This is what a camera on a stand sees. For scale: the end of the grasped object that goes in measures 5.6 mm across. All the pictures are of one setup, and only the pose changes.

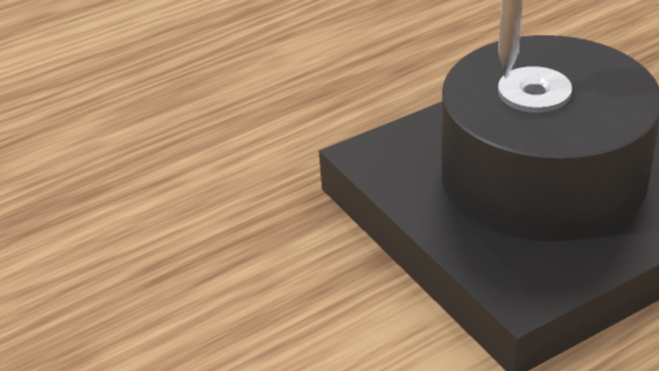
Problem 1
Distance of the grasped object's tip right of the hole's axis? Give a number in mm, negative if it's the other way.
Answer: -8.1
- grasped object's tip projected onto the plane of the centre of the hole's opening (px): (505, 89)
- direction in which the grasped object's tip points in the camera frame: [0.00, 0.73, 0.68]

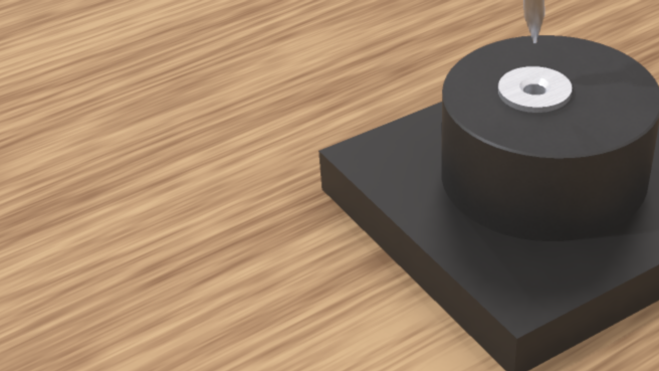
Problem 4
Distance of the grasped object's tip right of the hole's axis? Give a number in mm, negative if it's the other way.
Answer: -0.9
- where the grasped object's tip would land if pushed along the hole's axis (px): (532, 80)
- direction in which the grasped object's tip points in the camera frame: [0.11, 0.71, 0.70]

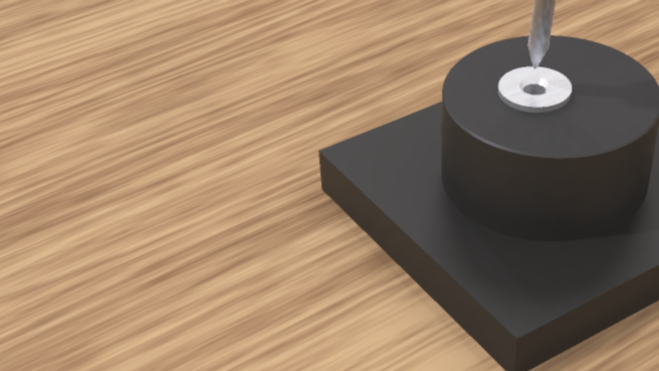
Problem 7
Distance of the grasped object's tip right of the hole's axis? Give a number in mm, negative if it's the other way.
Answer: -0.4
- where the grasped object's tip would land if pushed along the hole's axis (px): (533, 83)
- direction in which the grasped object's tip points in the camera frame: [-0.01, 0.54, 0.84]

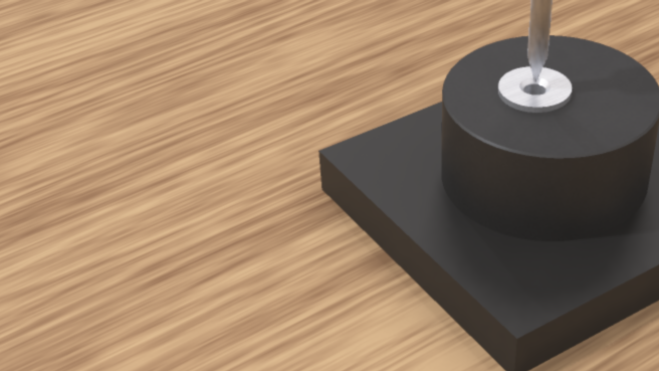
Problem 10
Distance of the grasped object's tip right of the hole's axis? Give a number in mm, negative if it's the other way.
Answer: 0.0
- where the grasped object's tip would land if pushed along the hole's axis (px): (535, 86)
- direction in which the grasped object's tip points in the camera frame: [0.01, 0.73, 0.69]

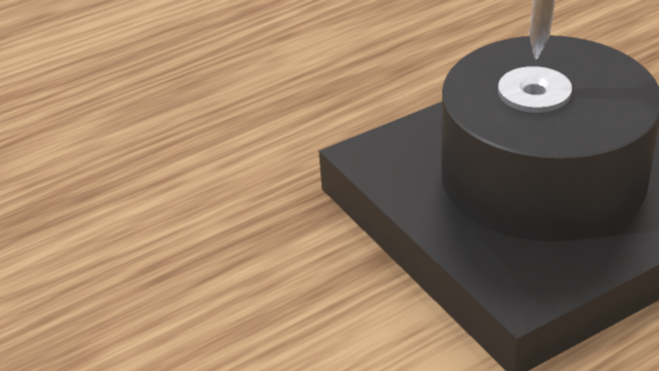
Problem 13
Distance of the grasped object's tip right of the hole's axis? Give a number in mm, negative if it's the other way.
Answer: -0.3
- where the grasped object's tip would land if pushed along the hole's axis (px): (533, 91)
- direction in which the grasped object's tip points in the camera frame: [-0.02, 0.62, 0.78]

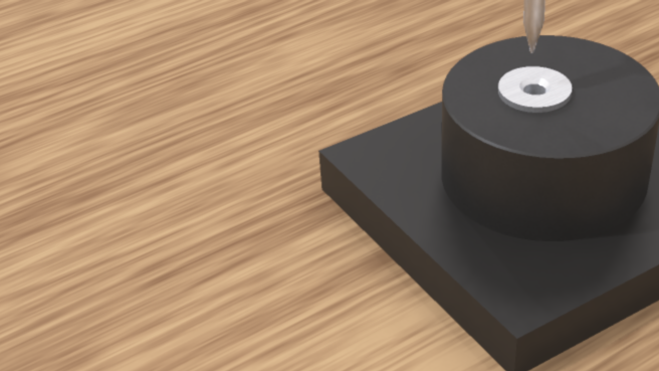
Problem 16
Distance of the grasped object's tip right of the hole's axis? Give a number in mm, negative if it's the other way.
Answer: -1.6
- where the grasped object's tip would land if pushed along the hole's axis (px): (529, 87)
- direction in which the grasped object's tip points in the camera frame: [0.01, 0.86, 0.50]
